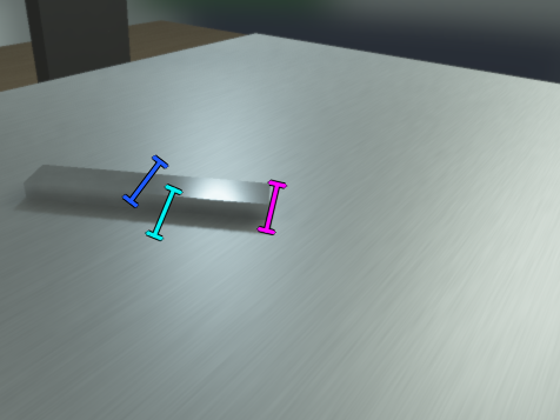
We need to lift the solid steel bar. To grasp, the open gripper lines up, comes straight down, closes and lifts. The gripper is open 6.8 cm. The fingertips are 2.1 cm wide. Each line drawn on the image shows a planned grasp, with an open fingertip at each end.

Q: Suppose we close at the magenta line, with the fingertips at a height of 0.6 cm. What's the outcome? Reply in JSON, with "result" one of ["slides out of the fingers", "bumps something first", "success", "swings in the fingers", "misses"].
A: {"result": "swings in the fingers"}
